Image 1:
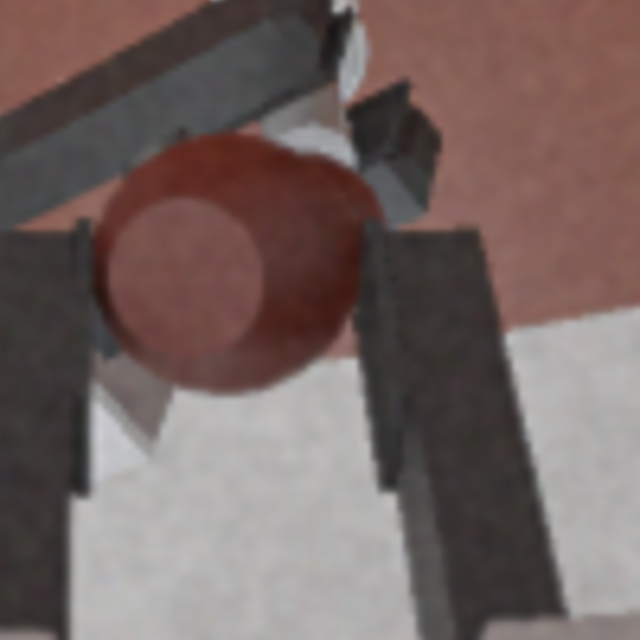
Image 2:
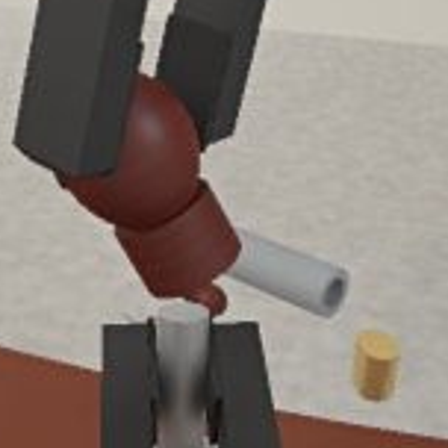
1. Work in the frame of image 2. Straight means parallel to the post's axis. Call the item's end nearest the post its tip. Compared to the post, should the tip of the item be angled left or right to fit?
Left.
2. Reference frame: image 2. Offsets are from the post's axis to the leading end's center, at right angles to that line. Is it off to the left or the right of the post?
right
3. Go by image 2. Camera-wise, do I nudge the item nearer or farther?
farther
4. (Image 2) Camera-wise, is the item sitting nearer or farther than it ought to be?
nearer
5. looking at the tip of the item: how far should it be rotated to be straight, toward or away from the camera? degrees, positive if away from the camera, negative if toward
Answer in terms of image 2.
-5.6°
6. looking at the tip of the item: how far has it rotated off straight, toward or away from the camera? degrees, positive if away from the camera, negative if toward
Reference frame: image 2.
+5.6°
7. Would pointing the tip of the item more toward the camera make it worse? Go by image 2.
No
